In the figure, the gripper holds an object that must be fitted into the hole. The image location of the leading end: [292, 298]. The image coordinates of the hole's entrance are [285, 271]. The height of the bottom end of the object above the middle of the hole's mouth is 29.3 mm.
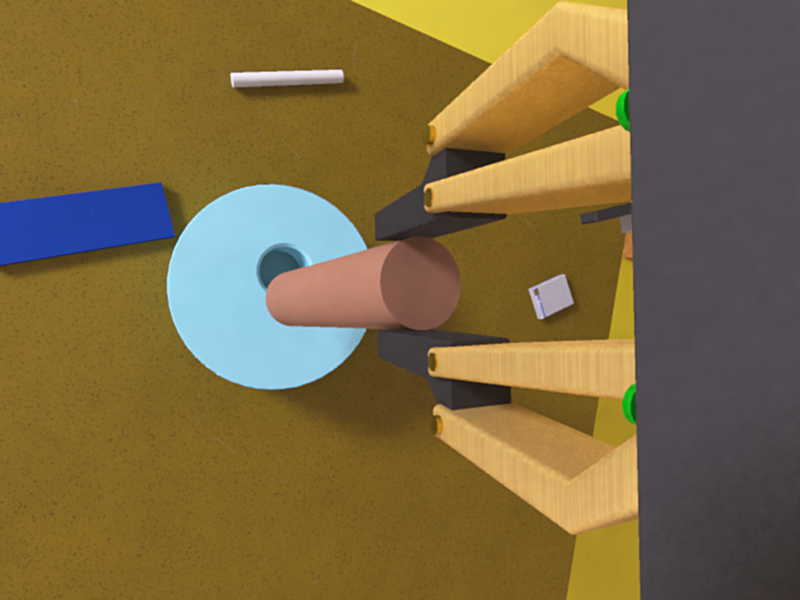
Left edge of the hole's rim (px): [259, 270]
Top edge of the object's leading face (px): [292, 271]
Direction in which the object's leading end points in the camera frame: [-0.48, 0.04, 0.88]
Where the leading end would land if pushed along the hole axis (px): [283, 299]
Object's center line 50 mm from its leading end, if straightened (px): [314, 298]
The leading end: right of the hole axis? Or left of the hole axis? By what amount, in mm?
Left, 1.3 mm
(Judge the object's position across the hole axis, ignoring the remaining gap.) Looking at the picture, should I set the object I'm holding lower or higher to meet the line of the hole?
higher
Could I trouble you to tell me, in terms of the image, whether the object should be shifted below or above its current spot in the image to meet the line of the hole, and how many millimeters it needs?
Above, 16.4 mm
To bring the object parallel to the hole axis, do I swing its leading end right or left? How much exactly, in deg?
Right, 6.8°
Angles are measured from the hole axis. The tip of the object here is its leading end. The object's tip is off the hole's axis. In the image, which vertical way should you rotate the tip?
Up
